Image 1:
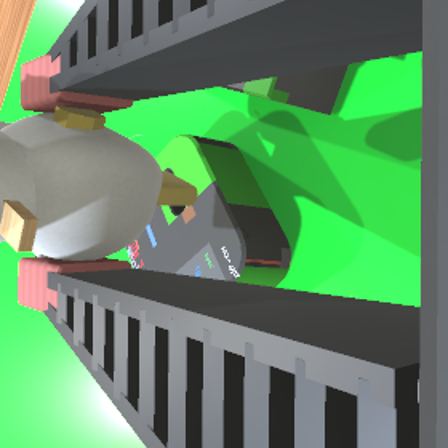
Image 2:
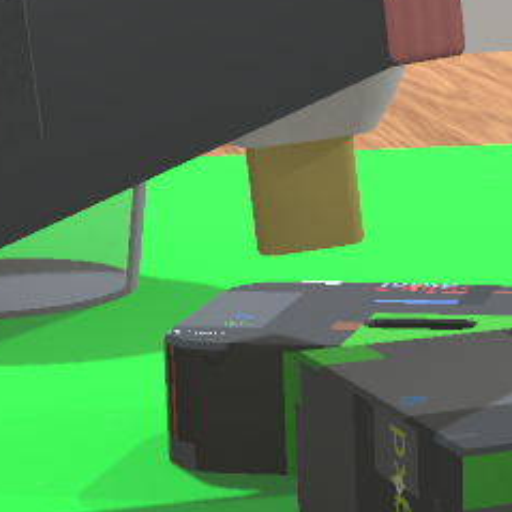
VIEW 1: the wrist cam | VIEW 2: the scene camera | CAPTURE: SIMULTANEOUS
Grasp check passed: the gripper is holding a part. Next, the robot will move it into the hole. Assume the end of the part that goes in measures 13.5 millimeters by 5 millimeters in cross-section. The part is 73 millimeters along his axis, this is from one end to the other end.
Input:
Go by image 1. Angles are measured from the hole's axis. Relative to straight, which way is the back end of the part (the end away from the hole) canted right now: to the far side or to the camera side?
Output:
Camera side
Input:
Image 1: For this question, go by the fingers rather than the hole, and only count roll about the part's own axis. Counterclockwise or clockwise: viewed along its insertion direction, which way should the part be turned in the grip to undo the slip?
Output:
It should be turned counterclockwise in the grip.
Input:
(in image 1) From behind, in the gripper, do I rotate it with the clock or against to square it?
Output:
against
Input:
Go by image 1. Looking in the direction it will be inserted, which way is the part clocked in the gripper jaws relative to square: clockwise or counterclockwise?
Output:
Clockwise
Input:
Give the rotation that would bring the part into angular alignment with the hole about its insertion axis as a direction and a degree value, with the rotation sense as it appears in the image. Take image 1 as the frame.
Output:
clockwise 31 deg
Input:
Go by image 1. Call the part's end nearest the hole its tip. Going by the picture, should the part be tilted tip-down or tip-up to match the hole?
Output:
tip-down
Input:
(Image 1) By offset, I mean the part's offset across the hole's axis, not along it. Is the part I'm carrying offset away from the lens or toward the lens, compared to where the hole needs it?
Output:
It's offset toward the lens.
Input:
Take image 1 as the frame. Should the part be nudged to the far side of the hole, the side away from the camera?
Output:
Yes
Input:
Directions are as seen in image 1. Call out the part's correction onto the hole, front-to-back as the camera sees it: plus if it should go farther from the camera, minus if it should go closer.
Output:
+17.0 mm
